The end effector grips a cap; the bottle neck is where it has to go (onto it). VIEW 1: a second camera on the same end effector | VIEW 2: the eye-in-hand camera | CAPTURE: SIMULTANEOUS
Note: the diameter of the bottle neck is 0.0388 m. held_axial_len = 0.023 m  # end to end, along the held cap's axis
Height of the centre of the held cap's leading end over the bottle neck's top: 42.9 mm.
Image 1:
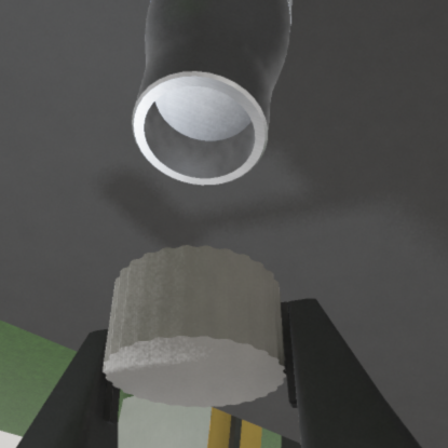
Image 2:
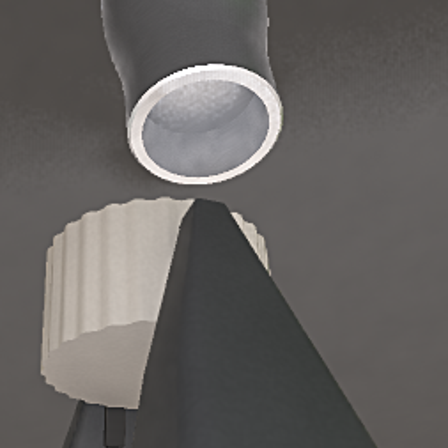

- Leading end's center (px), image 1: (197, 296)
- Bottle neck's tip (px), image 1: (198, 137)
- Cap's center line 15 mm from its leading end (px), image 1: (195, 347)
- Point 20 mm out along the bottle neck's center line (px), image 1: (189, 189)
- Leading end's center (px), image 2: (156, 263)
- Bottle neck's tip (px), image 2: (205, 132)
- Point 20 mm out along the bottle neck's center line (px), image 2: (216, 192)
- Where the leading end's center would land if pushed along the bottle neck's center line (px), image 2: (141, 119)
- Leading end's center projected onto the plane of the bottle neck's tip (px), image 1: (214, 179)
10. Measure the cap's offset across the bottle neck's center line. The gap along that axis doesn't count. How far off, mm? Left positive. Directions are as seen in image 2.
14.9 mm
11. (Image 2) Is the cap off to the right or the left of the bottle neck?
It's off to the left.
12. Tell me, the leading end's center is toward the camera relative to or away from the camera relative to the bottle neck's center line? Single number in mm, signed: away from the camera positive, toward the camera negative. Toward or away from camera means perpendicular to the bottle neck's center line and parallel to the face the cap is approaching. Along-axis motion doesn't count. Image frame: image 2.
-7.4
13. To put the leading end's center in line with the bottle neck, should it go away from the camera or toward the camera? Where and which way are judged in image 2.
Away
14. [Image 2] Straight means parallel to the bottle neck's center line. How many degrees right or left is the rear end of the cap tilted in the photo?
3° left.
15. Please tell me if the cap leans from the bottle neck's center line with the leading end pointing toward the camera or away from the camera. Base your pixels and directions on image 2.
Toward
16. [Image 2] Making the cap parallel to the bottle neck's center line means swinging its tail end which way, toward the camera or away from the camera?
Toward
